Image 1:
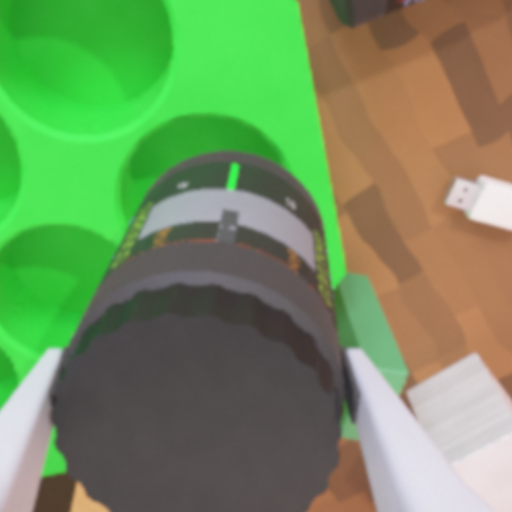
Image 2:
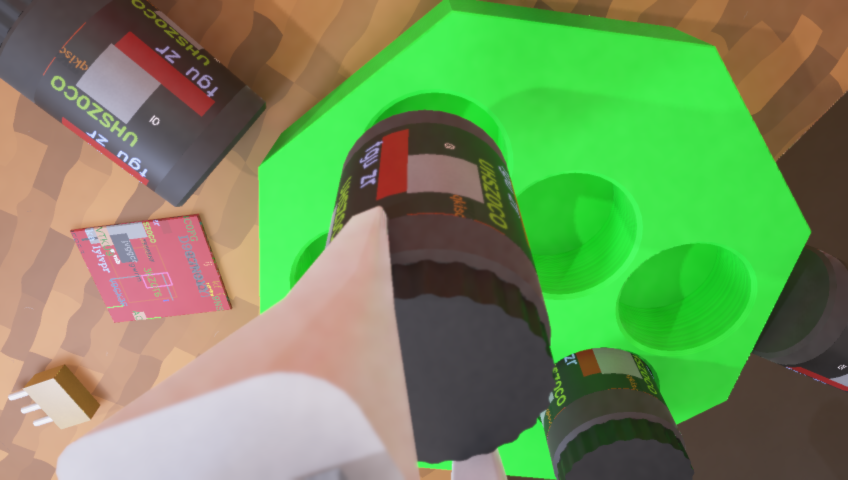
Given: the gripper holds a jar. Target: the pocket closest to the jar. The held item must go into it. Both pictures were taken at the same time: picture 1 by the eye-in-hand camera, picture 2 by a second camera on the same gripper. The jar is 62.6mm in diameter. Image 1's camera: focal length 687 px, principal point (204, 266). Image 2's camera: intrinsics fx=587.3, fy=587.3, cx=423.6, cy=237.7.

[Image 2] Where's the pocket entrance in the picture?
(434, 167)

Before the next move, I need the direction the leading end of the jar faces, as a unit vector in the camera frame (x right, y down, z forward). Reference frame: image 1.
[0.11, -0.45, 0.89]

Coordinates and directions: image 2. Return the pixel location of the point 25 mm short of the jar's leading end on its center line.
(426, 223)

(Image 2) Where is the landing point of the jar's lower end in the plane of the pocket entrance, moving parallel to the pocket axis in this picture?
(424, 153)

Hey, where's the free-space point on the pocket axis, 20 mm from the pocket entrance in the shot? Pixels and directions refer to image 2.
(435, 186)

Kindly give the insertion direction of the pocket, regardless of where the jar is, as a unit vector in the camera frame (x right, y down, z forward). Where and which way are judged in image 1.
[0.00, -0.48, 0.88]

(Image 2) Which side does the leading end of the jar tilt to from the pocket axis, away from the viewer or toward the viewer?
toward

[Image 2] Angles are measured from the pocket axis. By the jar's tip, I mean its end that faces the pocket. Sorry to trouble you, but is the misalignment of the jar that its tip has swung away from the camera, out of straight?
No

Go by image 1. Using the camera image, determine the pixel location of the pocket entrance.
(205, 201)

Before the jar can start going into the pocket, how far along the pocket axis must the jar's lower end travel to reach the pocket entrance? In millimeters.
35.9 mm

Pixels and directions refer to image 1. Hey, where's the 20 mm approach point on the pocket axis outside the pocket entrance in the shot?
(205, 224)

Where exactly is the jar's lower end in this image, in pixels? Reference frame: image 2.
(424, 186)

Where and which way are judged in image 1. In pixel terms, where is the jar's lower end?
(229, 241)

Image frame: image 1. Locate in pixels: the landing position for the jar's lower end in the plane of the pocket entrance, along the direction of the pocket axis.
(226, 198)

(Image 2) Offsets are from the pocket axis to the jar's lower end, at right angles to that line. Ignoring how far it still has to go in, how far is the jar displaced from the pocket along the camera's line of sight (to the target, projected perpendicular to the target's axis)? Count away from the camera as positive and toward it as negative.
-6.7 mm

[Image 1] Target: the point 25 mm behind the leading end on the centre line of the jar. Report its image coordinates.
(222, 276)

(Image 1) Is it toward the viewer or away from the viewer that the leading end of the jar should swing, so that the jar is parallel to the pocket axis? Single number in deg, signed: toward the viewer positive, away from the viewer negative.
2

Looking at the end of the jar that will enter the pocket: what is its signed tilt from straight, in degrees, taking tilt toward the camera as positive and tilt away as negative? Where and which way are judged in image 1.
-2°
